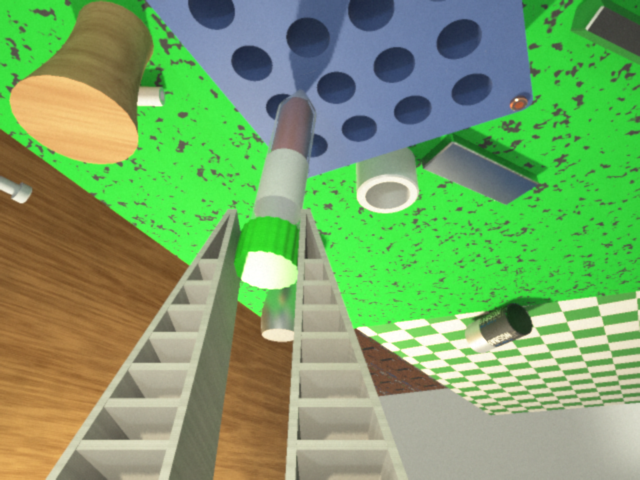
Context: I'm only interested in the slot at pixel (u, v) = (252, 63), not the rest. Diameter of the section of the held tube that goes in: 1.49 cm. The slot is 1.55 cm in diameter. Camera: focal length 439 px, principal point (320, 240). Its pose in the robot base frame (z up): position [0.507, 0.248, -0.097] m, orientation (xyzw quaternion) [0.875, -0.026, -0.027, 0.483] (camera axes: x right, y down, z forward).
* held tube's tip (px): (301, 93)
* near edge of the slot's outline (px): (253, 45)
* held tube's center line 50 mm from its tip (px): (283, 182)
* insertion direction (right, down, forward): [0.02, -0.85, 0.53]
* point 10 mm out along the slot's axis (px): (249, 81)
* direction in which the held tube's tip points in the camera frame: [0.09, -0.79, 0.61]
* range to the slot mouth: 17.8 cm
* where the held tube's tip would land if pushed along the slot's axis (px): (301, 93)
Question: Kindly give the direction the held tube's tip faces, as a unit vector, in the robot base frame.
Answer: [0.06, -0.11, -0.99]
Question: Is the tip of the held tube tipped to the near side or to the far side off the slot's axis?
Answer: far side
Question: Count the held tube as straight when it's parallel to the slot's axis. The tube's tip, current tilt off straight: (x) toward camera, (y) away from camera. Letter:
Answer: y
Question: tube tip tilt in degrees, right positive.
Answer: 5
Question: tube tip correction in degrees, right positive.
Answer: -5
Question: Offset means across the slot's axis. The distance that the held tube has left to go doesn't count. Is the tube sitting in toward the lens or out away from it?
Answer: out
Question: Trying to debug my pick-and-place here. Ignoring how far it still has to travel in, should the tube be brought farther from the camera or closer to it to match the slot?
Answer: Closer
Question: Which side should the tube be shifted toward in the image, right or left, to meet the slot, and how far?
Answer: Left, 20 mm
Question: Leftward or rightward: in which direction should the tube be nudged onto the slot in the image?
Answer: Leftward
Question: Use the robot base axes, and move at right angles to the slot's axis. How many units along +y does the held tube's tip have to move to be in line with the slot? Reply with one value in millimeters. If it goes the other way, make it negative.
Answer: 14
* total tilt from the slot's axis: 7 degrees
